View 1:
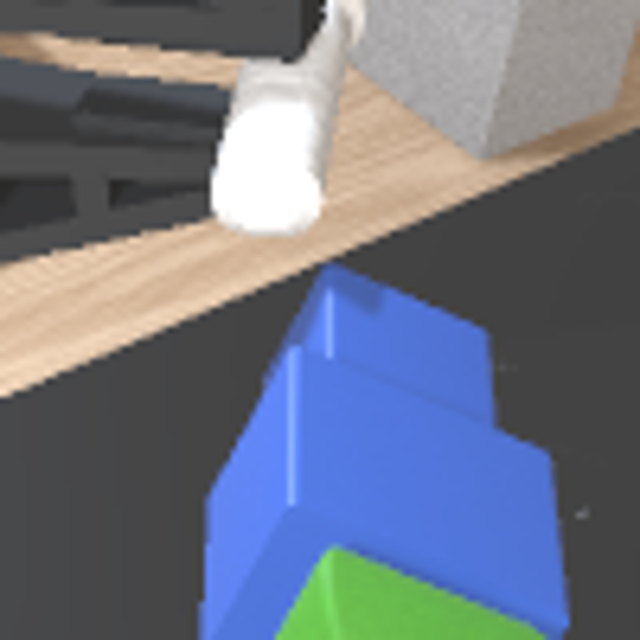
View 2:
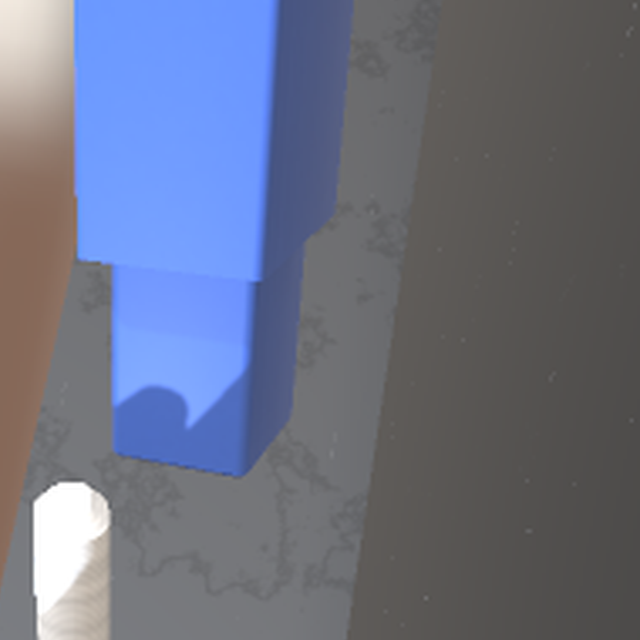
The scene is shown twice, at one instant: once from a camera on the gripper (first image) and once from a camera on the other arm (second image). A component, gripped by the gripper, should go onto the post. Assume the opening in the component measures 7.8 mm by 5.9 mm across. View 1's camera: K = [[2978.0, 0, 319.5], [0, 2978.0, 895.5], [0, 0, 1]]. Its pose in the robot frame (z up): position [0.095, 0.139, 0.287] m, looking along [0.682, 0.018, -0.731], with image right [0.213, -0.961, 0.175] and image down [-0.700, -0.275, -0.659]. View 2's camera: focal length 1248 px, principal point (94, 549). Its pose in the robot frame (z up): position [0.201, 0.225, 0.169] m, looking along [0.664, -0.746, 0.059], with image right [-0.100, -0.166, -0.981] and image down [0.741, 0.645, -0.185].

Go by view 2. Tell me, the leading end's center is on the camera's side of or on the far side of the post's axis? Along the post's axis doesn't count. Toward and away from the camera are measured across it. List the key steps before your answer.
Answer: View 2: leading end at (204, 435), post at (70, 499)
View 1: leading end at (375, 357), post at (264, 207)
Let g be the gap along the axis, d the offset away from view 2's camera, and s the offset to the right in view 2
s ≈ 9.5 mm
In view 2 it looks 4.5 mm out along the axis: 0.85 g + 0.53 d - 0.03 s = 4.5
In view 1 it looks 9.2 mm across the axis (right is positive): 0.99 d + 0.13 s = 9.2
Solving: g = 0.6 mm, d = 8.0 mm
Answer: far side

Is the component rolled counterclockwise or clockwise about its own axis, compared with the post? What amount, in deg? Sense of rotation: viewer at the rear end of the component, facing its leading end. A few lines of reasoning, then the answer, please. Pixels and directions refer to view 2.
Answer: Across its leading end, its midline runs from (141, 424) to (270, 447)
Matched to the post, that would run from (136, 437) to (272, 434)
So it's rolled about 26° clockwise
Answer: 26° clockwise

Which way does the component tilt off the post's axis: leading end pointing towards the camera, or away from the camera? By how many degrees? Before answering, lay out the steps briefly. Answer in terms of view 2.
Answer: If it were straight, the component would be seen about 61° from end-on
It's seen about 66° from end-on
Its rear end leans 66 - 61 = 5° away from the camera, so its leading end points towards the camera
Answer: 5° towards

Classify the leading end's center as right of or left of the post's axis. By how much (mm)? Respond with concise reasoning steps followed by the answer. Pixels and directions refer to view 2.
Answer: Leading end at (204, 435), post at (70, 499)
Gap along the axis ≈ 0.7 mm
Pushed straight on, it lands at (204, 444)
Its miss has a component of 132.5 px right
Scale that way ≈ 13.88 px/mm
Offset = 132.5 / 13.88 = 9.5 mm
Answer: 9.5 mm right
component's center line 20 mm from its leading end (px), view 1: (380, 522)
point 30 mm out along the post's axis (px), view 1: (213, 451)
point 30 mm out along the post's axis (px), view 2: (61, 47)
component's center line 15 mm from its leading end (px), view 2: (213, 236)
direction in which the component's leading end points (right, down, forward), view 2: [0.01, 0.87, 0.50]
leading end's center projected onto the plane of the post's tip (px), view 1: (376, 351)
